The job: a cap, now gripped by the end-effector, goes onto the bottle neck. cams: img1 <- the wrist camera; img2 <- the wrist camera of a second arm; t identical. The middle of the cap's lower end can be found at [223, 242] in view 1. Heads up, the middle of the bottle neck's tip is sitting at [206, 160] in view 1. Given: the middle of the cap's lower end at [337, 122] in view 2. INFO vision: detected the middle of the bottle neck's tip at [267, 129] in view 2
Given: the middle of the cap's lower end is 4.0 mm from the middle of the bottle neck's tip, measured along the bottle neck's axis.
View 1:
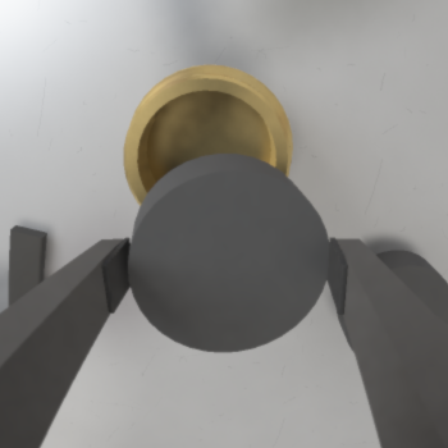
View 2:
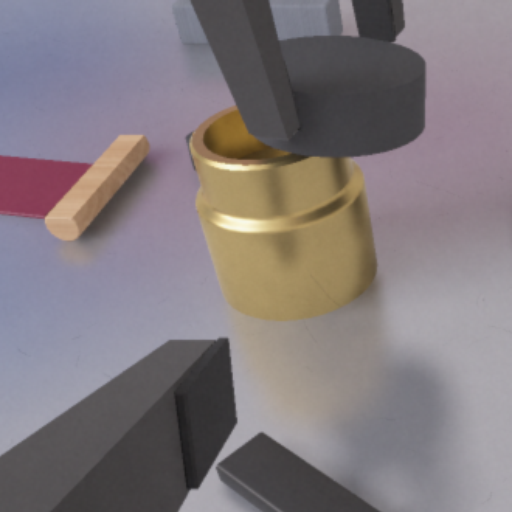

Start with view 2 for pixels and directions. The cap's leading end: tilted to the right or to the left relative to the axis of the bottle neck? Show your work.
Leading end at [337, 122]
10 mm back along its center line: [336, 92]
If it were straight, that would be at [332, 93]
The difference has a component of 3.8 px to the right
At about 3.12 px/mm, that's 3.8 / 3.12 = 1.2 mm
Its rear end leans asin(1.2 / 10) = 7° that way, so its leading end points to the left
Answer: Left
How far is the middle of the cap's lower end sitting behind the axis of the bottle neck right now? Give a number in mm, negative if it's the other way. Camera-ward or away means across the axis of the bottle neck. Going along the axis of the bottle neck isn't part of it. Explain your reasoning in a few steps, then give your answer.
Leading end at [337, 122], bottle neck at [267, 129]
Gap along the axis ≈ 4.0 mm
Pushed straight on, it lands at [339, 133]
Its miss has a component of 15.9 px toward the viewer
Scale that way ≈ 1.33 px/mm
Offset = 15.9 / 1.33 = 12.0 mm
Answer: -12.0
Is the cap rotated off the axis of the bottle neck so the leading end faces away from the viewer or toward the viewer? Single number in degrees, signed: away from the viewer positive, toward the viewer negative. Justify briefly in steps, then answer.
If it were straight, the cap would be seen about 65° from end-on
It's seen about 69° from end-on
Its rear end leans 69 - 65 = 4° away from the viewer, so its leading end points toward the viewer
Answer: -4
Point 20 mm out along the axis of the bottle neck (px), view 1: [202, 174]
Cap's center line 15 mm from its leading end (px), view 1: [229, 263]
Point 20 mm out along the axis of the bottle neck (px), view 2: [254, 71]
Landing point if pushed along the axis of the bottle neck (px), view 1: [223, 237]
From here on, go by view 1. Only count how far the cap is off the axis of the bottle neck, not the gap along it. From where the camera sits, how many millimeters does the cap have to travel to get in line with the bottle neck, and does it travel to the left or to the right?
8.1 mm, to the left
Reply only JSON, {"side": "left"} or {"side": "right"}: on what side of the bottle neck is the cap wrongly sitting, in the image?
{"side": "right"}
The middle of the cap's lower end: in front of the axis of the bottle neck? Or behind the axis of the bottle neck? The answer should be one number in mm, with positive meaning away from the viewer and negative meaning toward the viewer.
24.8
